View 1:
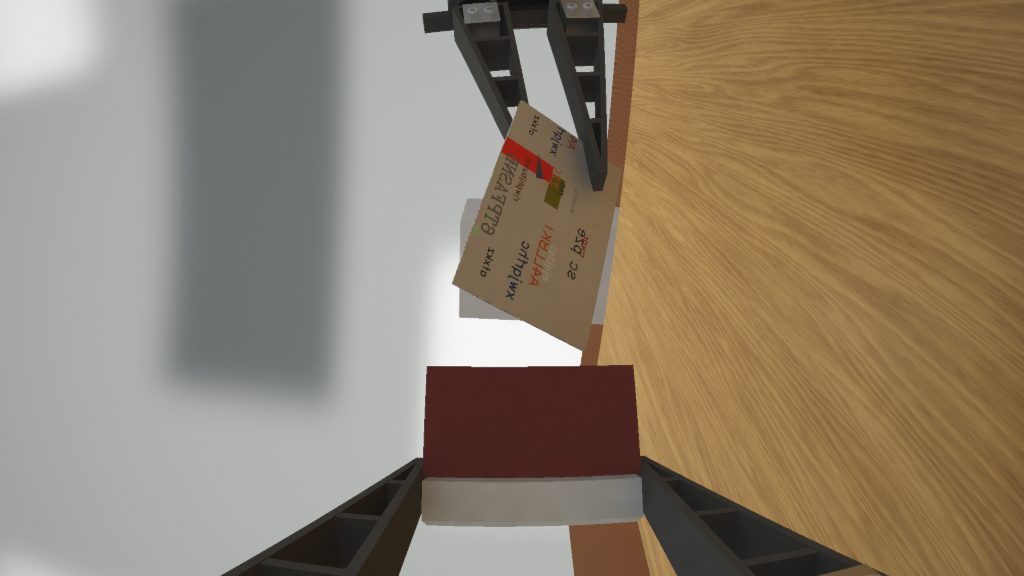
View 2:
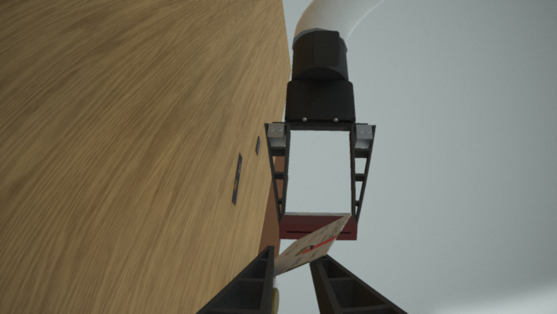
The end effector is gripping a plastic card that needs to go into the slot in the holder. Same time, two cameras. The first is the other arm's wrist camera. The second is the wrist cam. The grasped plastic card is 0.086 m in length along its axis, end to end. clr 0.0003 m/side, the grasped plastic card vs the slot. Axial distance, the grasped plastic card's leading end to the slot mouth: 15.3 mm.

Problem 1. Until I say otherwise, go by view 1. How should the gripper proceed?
Swing the plastic card's back end 15° left and 2° toward the camera, pivoting on its tip. Turn it 31° clockwise, as seen from its back end. Shift the plastic card 2 mm right and 8 mm away from the camera. Then slide it straight in.
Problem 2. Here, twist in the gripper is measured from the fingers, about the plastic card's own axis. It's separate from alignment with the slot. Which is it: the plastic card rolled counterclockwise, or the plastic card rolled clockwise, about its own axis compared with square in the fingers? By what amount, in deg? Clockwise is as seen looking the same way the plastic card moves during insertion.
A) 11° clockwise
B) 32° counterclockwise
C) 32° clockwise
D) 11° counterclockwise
B
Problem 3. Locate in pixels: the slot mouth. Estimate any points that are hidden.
(530, 372)
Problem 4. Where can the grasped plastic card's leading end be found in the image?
(522, 320)
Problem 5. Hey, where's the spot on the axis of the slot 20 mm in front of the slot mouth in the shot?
(528, 316)
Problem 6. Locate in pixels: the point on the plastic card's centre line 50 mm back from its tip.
(555, 201)
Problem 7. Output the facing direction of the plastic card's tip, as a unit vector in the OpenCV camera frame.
[-0.26, 0.86, -0.44]
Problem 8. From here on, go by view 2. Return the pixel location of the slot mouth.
(318, 232)
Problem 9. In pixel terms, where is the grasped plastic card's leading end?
(321, 228)
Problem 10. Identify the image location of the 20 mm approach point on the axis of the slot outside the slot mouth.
(318, 239)
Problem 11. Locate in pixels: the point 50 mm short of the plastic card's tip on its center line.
(302, 250)
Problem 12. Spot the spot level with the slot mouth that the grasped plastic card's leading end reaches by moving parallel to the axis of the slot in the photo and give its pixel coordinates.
(321, 223)
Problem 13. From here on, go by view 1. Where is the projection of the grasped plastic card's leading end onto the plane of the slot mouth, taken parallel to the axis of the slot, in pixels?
(523, 365)
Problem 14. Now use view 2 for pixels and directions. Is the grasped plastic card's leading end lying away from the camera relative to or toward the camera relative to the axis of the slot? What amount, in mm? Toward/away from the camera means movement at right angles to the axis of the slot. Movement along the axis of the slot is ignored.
toward, 8 mm
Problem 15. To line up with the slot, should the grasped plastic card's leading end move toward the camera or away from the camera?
away
